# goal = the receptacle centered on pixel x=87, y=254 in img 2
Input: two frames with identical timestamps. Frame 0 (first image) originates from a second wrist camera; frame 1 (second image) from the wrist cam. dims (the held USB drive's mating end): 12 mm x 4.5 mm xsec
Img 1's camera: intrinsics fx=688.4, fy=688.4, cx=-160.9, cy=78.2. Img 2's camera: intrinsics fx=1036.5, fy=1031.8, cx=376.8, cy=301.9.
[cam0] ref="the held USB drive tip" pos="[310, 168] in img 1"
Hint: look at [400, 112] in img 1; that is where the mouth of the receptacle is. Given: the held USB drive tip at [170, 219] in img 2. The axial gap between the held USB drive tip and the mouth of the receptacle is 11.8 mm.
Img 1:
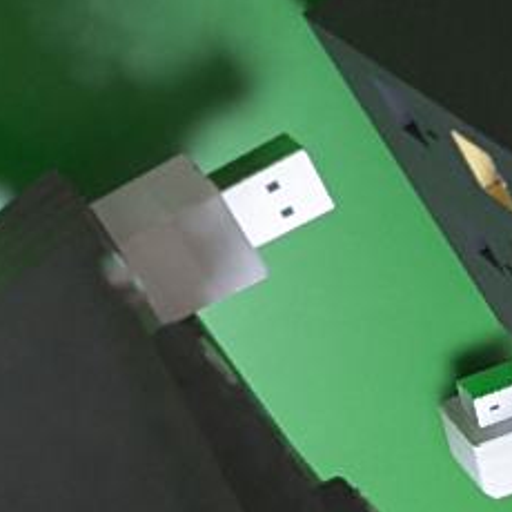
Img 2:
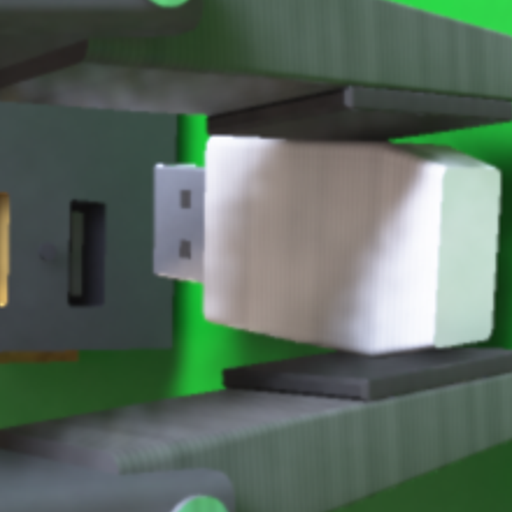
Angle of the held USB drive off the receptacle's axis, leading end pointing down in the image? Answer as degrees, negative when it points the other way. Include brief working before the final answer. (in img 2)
Leading end at [170, 219]
30 mm back along its center line: [370, 244]
If it were straight, that would be at [373, 206]
The difference has a component of 38.5 px down in the image
At about 10.98 px/mm, that's 38.5 / 10.98 = 3.5 mm
Its back end leans asin(3.5 / 30) = 7° that way, so its leading end points up in the image
Final answer: -7
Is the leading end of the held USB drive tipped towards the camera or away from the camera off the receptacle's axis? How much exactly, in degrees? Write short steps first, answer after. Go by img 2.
Leading end at [170, 219]
30 mm back along its center line: [370, 244]
If it were straight, that would be at [373, 206]
The difference has a component of 3.3 px towards the camera
At about 7.33 px/mm, that's 3.3 / 7.33 = 0.5 mm
Its back end leans asin(0.5 / 30) = 1° that way, so its leading end points away from the camera
Final answer: 1° away
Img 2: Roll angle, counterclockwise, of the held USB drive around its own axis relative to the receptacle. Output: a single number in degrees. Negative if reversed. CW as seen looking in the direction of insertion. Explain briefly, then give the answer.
Across its leading end, its midline runs from [169, 273] to [170, 165]
Matched to the receptacle, that would run from [165, 273] to [175, 165]
So it's rolled about 6° counterclockwise
Final answer: 6
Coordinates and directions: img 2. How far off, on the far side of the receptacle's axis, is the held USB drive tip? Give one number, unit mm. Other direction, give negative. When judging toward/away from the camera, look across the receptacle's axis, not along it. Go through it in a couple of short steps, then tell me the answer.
Img 2: leading end at [170, 219], receptacle at [87, 254]
Img 1: leading end at [310, 168], receptacle at [400, 112]
Let g be the gap along the axis, d the offset away from img 2's camera, and s the offset downward in img 2
s ≈ -3.4 mm
In img 2 it looks 9.0 mm out along the axis: 0.54 g + 0.84 d + 0.02 s = 9.0
In img 1 it looks 12.5 mm out along the axis: 0.98 g + 0.14 d - 0.14 s = 12.5
Solving: g = 11.8 mm, d = 3.2 mm
Final answer: 3.2
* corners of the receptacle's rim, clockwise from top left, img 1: [368, 73], [398, 93], [432, 151], [402, 129]
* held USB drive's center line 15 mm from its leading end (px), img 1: [207, 222]
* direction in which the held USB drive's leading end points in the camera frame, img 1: [0.80, -0.54, -0.25]
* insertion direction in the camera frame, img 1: [0.72, -0.62, -0.31]
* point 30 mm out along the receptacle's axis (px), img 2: [262, 247]
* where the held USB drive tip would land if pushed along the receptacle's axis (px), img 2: [108, 224]
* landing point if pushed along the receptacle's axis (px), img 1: [394, 117]
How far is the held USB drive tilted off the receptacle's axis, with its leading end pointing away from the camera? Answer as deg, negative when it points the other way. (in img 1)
5
